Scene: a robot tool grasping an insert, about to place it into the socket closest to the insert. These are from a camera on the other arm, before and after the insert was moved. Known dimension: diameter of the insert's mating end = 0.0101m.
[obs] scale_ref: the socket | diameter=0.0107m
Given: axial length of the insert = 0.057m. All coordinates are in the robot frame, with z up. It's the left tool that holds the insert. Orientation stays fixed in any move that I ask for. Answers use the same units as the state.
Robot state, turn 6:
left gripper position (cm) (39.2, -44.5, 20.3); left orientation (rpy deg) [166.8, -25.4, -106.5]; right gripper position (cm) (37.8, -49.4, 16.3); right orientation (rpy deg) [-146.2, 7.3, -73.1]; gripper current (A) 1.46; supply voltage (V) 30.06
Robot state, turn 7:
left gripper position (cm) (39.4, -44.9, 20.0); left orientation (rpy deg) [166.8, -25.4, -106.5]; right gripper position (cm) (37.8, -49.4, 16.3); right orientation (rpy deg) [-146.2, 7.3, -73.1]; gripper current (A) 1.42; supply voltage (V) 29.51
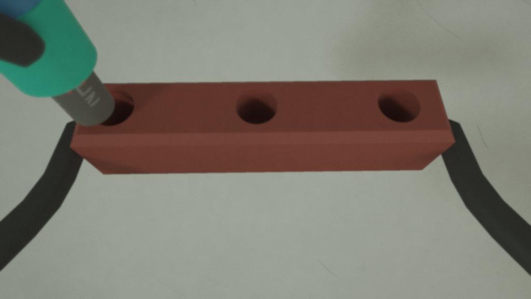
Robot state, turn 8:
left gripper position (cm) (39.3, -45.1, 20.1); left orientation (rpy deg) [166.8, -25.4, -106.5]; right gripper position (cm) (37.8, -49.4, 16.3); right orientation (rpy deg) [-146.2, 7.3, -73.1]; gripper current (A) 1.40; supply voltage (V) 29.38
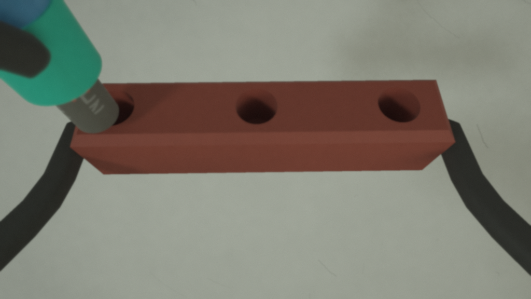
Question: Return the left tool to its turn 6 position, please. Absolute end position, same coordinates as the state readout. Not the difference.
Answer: (39.2, -44.5, 20.3)

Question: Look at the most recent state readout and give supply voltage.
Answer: 29.38 V
